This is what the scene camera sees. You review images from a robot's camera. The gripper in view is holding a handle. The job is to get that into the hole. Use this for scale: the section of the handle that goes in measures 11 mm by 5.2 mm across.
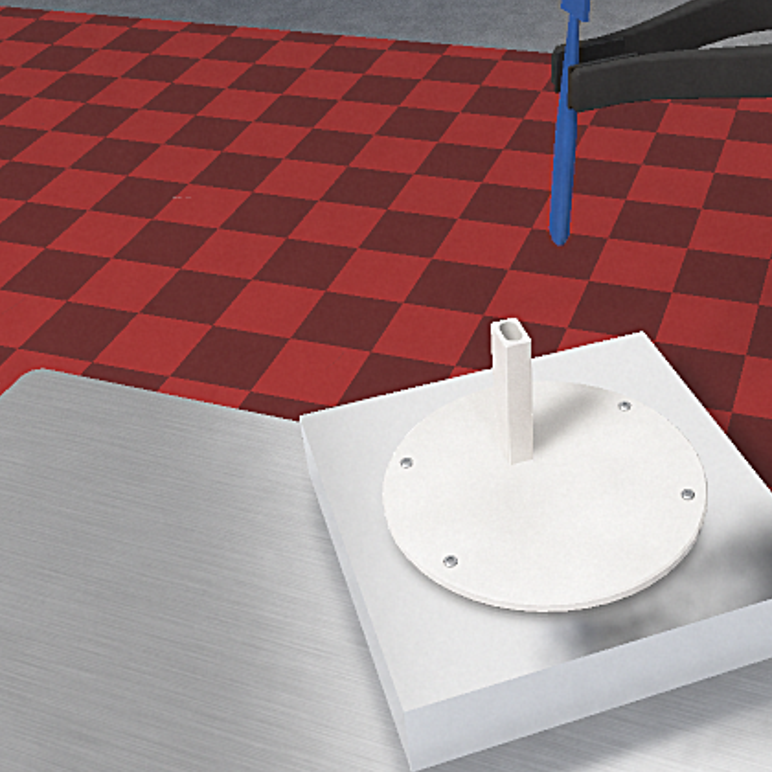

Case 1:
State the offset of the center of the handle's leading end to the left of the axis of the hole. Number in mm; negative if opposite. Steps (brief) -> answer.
Lower end at (558, 241), hole at (510, 331)
Gap along the axis ≈ 24.6 mm
Pushed straight in, it lands at (558, 297)
Its miss has a component of 48.2 px right
Scale that way ≈ 2.67 px/mm
Offset = 48.2 / 2.67 = 18.1 mm
Answer: -18.1

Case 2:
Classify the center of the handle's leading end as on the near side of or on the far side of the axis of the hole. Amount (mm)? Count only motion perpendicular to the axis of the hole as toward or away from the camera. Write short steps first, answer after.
Lower end at (558, 241), hole at (510, 331)
Gap along the axis ≈ 24.6 mm
Pushed straight in, it lands at (558, 297)
Its miss has a component of 33.2 px to the far side
Scale that way ≈ 1.53 px/mm
Offset = 33.2 / 1.53 = 21.7 mm
Answer: Far side, 21.7 mm

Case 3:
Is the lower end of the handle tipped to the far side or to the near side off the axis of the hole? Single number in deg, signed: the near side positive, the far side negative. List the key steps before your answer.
If it were straight, the handle would be seen about 58° from end-on
It's seen about 65° from end-on
Its rear end leans 65 - 58 = 7° to the far side, so its lower end points to the near side
Answer: 7

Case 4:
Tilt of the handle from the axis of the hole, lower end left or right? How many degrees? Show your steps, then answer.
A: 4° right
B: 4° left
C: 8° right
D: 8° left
Lower end at (558, 241)
50 mm back along its center line: (567, 110)
If it were straight, that would be at (558, 117)
The difference has a component of 10.0 px right
At about 2.91 px/mm, that's 10.0 / 2.91 = 3.4 mm
Its rear end leans asin(3.4 / 50) = 4° that way, so its lower end points left
Answer: B
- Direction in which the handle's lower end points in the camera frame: [-0.02, 0.85, 0.52]
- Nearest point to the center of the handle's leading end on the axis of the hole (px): (508, 275)
